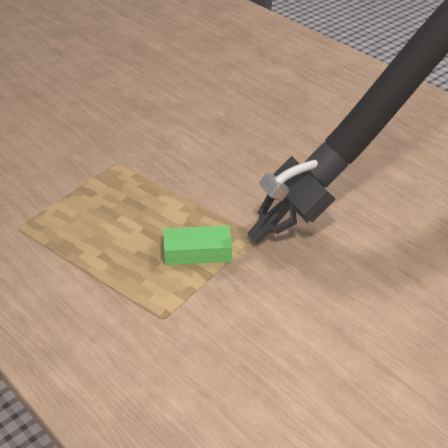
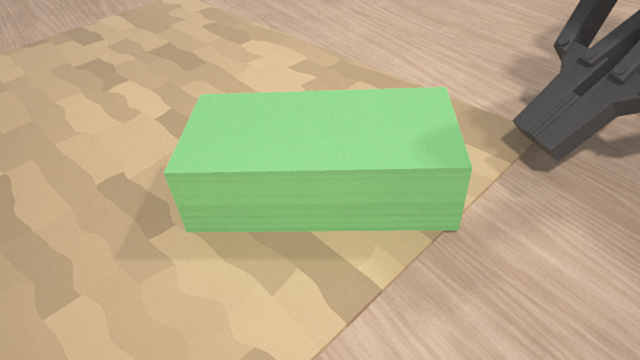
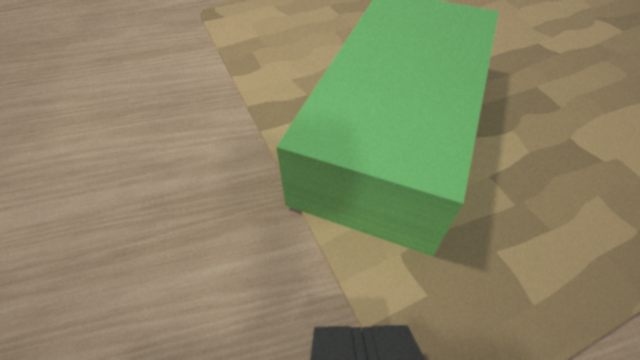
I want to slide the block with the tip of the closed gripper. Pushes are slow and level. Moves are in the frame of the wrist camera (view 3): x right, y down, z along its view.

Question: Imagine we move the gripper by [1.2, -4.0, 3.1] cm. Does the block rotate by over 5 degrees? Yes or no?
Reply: No

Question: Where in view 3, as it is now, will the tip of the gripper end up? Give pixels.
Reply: [386, 185]

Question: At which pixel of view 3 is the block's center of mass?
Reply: [401, 100]

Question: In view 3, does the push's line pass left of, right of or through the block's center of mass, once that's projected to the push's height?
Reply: Through it

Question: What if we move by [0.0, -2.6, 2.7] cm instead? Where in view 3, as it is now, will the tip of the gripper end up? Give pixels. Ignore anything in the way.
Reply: [351, 228]

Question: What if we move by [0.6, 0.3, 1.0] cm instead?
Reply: [378, 339]

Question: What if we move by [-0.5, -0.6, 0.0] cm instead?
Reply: [341, 323]

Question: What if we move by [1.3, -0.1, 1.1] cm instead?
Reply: [402, 324]
